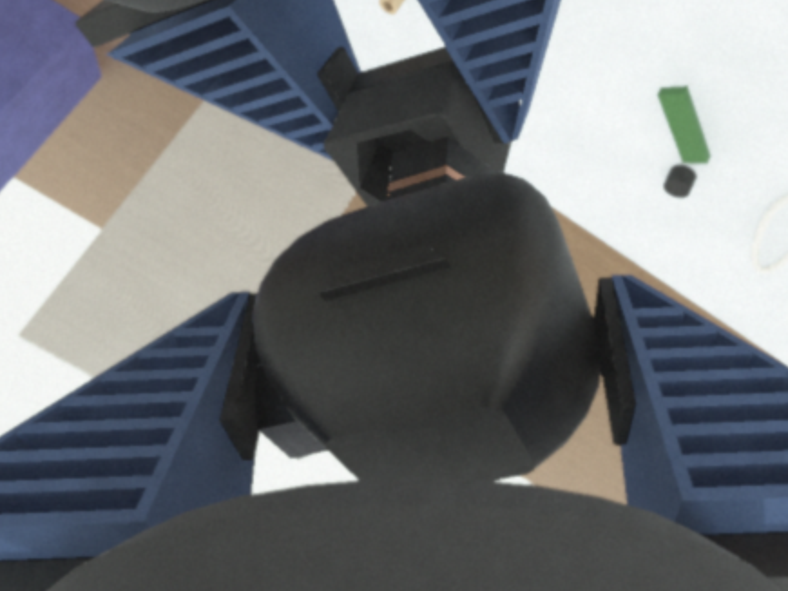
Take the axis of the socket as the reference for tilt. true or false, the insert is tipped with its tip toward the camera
false
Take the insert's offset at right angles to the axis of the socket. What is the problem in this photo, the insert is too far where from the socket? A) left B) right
B
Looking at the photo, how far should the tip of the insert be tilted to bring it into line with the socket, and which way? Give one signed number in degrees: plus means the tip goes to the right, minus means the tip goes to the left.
10.8°
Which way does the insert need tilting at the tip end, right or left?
Right
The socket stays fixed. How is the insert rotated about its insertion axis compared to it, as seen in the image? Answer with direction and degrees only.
clockwise 4.8 degrees
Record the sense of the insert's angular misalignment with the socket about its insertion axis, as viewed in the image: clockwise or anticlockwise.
clockwise
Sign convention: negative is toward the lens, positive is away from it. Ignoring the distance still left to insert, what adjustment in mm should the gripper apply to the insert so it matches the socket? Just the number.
5
